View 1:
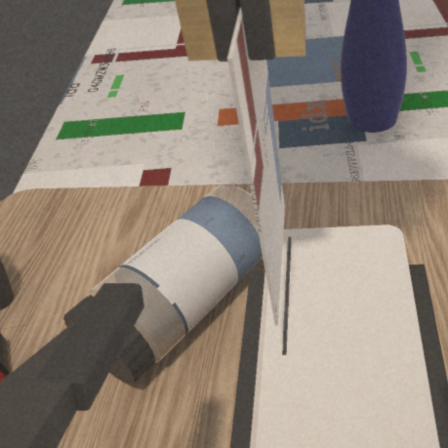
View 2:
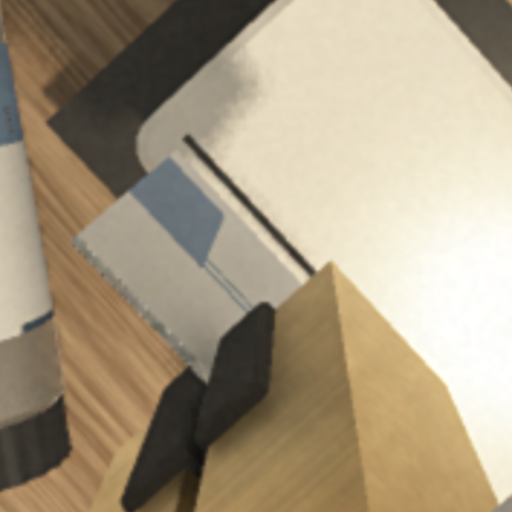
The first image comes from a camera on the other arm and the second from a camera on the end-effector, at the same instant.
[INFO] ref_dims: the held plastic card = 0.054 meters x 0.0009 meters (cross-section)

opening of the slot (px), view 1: (287, 290)
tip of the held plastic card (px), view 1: (280, 260)
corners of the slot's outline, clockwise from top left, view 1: (287, 238), (291, 238), (286, 352), (282, 353)
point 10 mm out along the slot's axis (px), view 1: (284, 271)
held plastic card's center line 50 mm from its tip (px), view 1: (262, 135)
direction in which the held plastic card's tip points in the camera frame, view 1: [0.04, 0.72, 0.69]
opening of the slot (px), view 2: (297, 256)
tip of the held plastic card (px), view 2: (295, 280)
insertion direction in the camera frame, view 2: [-0.01, -0.15, 0.99]
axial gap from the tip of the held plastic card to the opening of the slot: 16 mm
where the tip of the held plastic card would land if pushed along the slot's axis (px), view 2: (295, 262)
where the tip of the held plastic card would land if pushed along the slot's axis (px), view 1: (285, 291)
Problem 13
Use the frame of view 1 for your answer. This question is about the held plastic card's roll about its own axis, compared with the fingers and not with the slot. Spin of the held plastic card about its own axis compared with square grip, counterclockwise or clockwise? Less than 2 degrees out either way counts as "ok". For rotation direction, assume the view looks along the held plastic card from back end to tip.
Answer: ok
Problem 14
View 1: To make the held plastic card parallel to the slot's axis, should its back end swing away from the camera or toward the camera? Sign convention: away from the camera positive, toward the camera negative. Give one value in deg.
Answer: 0
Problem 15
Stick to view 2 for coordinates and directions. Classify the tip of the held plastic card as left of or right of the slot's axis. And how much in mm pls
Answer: 0 mm
